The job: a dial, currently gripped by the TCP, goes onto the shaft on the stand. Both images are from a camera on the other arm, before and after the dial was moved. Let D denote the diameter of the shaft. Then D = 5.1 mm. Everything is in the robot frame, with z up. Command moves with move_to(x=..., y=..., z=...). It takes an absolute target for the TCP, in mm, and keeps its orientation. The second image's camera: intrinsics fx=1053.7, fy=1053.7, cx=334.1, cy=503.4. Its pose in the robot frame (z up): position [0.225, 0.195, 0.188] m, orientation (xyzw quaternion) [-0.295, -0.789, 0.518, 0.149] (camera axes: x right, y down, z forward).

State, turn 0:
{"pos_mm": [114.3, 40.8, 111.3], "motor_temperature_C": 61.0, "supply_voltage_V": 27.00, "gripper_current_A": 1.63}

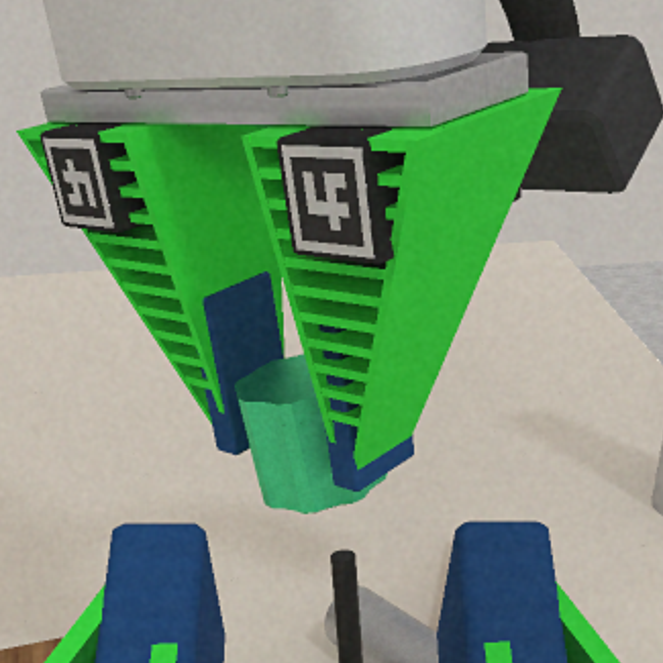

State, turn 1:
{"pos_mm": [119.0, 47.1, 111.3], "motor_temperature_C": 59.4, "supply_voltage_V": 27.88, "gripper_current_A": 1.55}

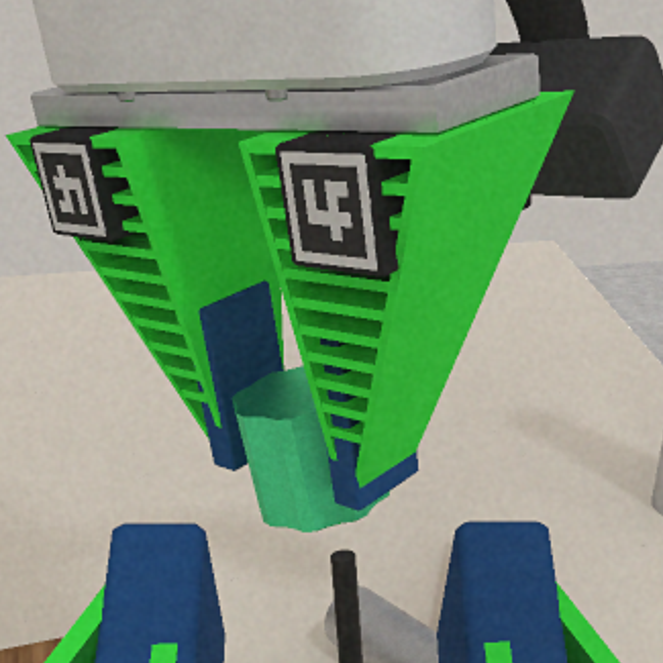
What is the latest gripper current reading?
1.55 A
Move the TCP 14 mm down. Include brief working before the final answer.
Now at [119.0, 47.1, 111.3]
Move by [0.0, 0.0, -14.0]
x: 119.0 + 0.0 = 119.0
y: 47.1 + 0.0 = 47.1
z: 111.3 - 14.0 = 97.3
=> move_to(x=119.0, y=47.1, z=97.3)
